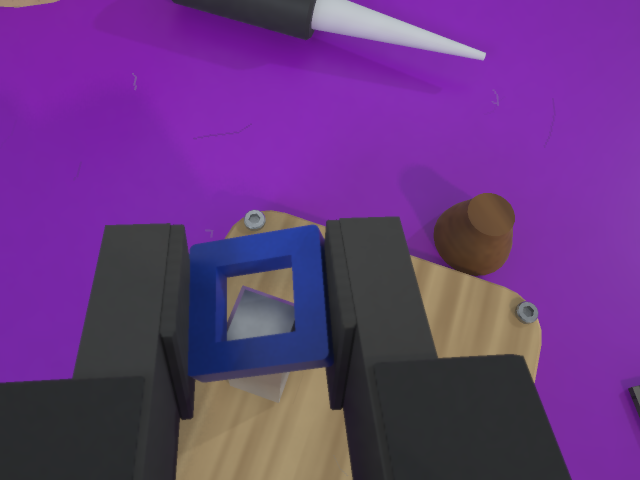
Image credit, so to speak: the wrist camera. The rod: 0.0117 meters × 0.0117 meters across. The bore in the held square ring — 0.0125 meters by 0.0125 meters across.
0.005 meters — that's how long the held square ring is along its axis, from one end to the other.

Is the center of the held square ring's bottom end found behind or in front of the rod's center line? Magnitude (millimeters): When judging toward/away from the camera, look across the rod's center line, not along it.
0.9 mm behind
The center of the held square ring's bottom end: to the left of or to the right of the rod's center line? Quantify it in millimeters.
0.4 mm right
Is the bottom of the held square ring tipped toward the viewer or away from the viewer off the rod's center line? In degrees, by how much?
3° toward
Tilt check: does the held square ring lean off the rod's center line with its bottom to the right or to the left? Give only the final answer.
right
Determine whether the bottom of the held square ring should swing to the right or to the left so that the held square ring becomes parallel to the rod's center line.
left
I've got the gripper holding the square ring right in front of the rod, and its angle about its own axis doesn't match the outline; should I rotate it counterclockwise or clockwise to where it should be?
Rotate it 23° clockwise.
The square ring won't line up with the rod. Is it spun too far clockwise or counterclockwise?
It's spun 23° too far counterclockwise.
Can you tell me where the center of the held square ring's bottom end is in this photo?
(263, 307)
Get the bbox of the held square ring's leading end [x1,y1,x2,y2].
[198, 236, 335, 383]
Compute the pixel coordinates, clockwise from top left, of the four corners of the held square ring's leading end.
(201, 256), (324, 236), (335, 366), (198, 383)
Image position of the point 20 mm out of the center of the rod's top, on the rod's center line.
(260, 286)
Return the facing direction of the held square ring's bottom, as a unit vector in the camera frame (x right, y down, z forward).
[0.22, 0.42, 0.88]
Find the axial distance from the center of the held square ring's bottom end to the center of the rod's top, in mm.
6.8
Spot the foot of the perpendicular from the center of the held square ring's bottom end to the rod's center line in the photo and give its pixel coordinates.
(261, 313)
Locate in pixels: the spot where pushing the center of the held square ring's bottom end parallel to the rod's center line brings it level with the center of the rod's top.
(264, 319)
